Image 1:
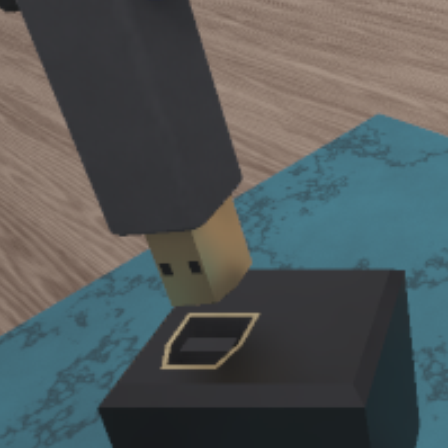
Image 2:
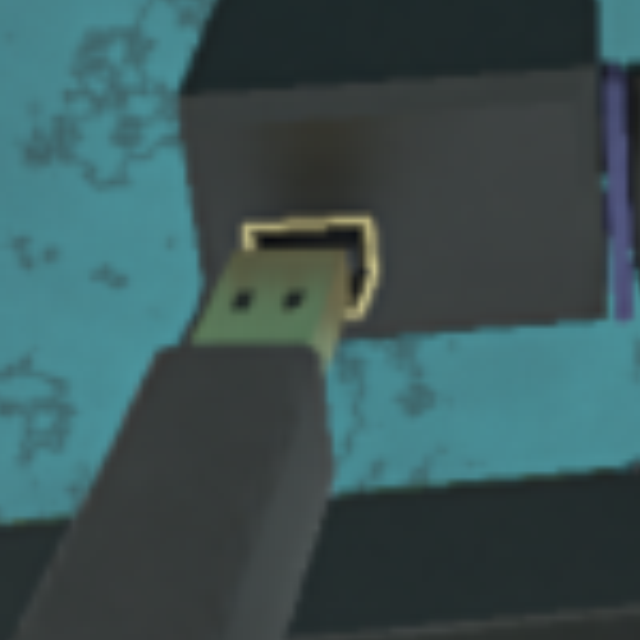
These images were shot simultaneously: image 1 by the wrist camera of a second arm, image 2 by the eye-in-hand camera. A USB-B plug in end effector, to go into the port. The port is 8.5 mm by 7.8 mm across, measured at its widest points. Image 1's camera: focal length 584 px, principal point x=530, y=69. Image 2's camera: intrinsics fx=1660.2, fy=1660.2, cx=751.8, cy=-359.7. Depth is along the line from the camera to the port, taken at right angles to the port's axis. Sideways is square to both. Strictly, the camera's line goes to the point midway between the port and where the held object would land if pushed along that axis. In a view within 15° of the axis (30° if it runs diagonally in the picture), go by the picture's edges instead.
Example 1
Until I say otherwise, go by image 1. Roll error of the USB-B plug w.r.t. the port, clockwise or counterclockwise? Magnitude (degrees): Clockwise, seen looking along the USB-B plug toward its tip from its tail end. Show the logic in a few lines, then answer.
Across its tip, its midline runs from x=179, y=287 to x=240, y=283
Matched to the port, that would run from x=179, y=287 to x=240, y=283
So it's rolled about 0°
Final answer: 0°
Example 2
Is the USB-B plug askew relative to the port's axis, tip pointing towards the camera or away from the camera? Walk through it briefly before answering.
If it were straight, the USB-B plug would be seen about 54° from end-on
It's seen about 58° from end-on
Its tail end leans 58 - 54 = 4° away from the camera, so its tip points towards the camera
Final answer: Towards
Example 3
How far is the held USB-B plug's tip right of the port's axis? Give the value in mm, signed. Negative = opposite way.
1.7
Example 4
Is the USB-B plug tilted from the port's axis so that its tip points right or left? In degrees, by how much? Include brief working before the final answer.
Tip at x=209, y=285
30 mm back along its center line: x=133, y=68
If it were straight, that would be at x=154, y=69
The difference has a component of 20.3 px left
At about 10.75 px/mm, that's 20.3 / 10.75 = 1.9 mm
Its tail end leans asin(1.9 / 30) = 4° that way, so its tip points right
Final answer: Right, 4°
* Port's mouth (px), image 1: x=207, y=339
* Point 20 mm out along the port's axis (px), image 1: x=172, y=208
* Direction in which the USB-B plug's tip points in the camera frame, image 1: [0.09, 0.93, 0.35]
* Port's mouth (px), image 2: x=313, y=269
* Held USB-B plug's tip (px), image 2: x=295, y=290
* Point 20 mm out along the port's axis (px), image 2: x=264, y=472
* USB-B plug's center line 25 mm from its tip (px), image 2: x=182, y=574
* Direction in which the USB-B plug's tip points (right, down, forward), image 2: [0.00, -0.28, 0.96]
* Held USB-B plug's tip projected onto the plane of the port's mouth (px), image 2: x=309, y=237
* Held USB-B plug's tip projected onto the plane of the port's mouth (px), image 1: x=219, y=321
